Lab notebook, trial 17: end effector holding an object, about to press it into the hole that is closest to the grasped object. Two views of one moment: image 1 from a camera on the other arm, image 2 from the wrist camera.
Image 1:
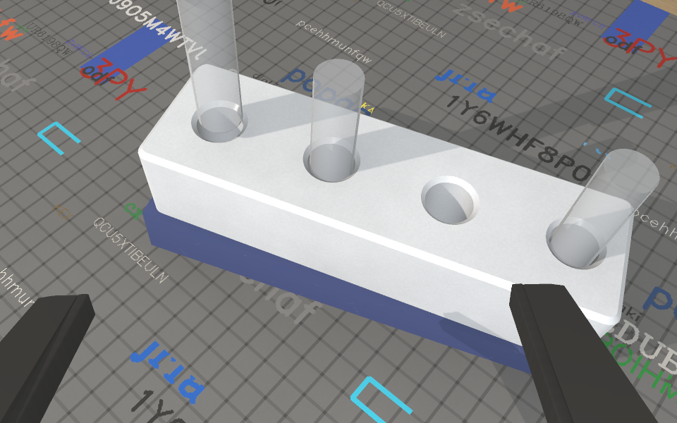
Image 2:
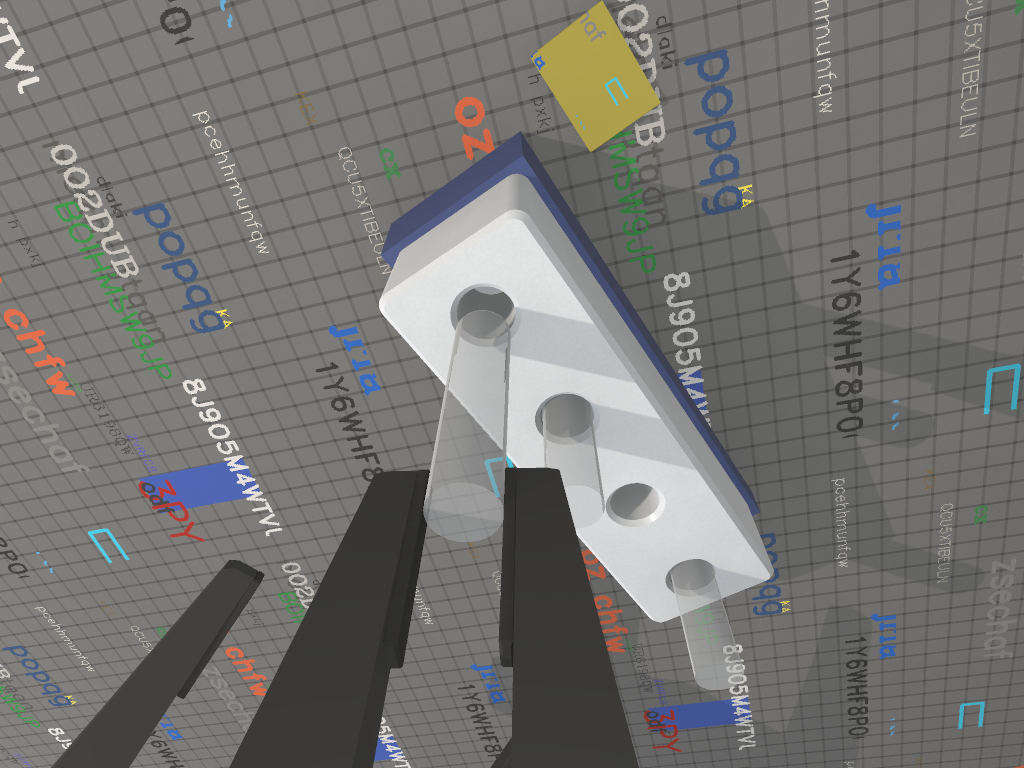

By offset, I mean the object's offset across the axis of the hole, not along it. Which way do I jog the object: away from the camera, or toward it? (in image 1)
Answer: away
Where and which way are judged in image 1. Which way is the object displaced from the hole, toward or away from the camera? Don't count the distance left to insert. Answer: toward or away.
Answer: toward
